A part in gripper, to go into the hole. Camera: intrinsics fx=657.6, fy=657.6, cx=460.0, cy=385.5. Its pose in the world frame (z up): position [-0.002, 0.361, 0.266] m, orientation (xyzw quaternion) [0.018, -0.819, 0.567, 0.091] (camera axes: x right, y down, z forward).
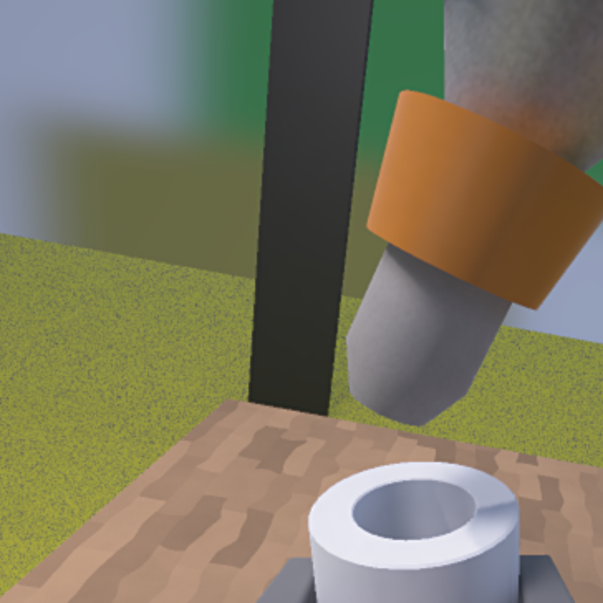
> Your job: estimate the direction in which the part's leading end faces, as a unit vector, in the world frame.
[0.29, 0.08, -0.95]
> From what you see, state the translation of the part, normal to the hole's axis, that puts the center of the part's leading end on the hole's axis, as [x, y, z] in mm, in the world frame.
[-2.9, -3.9, 0.4]
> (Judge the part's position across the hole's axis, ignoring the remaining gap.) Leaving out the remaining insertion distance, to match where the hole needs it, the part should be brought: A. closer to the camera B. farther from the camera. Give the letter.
B
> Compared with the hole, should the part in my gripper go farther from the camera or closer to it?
It should go farther from the camera.
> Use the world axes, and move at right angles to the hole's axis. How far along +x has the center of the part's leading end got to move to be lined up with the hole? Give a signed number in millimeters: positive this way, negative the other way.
-2.9
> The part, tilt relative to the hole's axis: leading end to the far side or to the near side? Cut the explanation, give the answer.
Near side
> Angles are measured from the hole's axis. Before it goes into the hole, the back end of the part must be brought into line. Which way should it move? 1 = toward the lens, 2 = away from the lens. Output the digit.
1
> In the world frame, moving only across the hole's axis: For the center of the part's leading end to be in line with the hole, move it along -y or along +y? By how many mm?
-y, 3.9 mm
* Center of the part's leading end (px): (388, 404)
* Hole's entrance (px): (414, 505)
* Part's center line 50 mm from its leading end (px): (550, 62)
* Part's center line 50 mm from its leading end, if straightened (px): (364, 9)
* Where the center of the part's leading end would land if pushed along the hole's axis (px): (395, 519)
